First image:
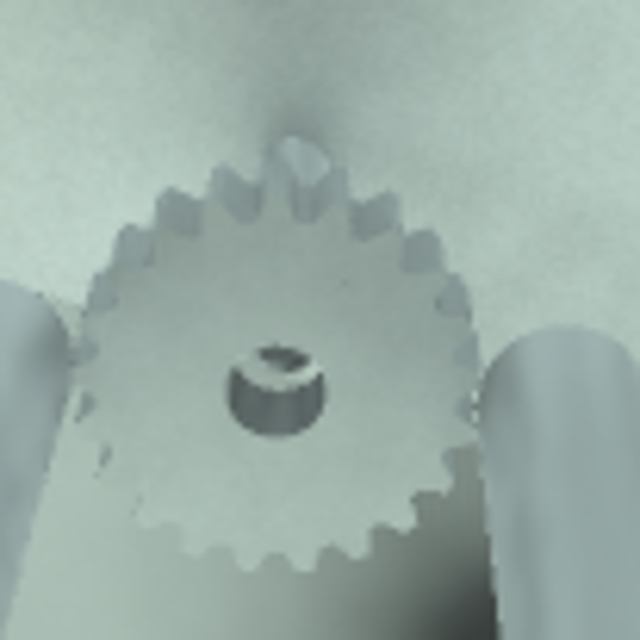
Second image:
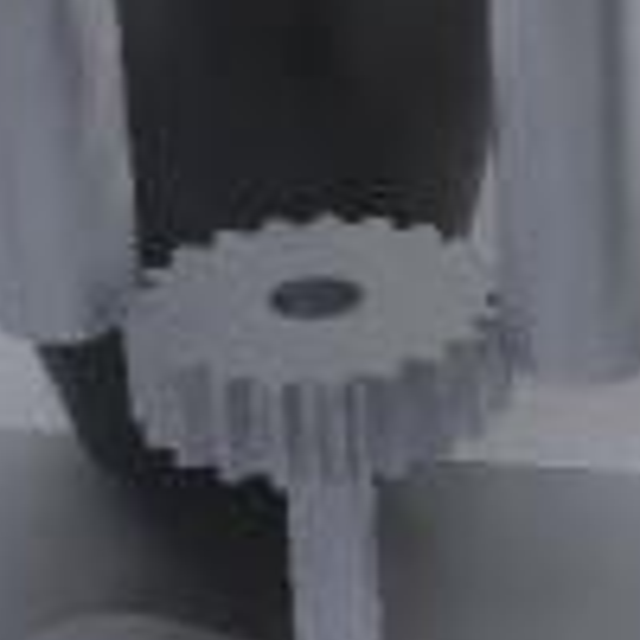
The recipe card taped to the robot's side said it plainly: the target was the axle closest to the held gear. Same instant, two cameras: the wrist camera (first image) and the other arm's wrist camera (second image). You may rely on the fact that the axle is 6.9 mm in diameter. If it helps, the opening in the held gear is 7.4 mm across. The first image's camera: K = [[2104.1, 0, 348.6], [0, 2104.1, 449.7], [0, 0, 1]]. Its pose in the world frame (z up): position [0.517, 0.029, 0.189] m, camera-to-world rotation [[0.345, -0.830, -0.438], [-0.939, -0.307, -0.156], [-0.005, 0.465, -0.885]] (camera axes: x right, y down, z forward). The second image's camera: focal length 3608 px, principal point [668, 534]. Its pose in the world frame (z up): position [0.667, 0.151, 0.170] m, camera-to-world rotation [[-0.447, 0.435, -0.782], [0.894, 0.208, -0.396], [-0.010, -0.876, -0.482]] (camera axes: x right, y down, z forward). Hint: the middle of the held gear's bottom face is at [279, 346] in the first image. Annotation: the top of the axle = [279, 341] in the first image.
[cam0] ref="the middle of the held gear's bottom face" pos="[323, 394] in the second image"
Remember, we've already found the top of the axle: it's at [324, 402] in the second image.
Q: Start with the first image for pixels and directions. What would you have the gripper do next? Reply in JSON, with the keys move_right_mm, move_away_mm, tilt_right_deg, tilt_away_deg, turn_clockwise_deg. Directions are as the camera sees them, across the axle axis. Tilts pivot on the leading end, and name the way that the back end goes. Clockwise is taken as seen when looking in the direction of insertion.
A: {"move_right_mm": 0.0, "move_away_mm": -0.1, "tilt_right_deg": 0, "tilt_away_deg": 2, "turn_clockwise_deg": 0}

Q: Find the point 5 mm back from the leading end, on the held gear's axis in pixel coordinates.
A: [277, 372]

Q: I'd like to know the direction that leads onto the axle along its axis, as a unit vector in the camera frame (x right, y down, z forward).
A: [0.01, -0.47, 0.89]

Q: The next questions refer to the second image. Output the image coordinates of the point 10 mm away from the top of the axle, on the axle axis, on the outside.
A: [317, 287]

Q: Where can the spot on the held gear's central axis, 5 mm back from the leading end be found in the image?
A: [319, 338]

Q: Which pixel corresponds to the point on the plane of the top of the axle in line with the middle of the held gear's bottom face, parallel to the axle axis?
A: [324, 401]

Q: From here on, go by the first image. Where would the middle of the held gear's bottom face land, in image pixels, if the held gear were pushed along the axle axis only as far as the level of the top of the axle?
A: [279, 343]

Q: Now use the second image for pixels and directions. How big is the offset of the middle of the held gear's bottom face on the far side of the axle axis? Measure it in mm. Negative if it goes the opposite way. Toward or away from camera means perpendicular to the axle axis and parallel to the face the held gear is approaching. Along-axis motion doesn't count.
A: +0.1

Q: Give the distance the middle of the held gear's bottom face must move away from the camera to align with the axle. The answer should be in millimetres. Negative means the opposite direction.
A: -0.1
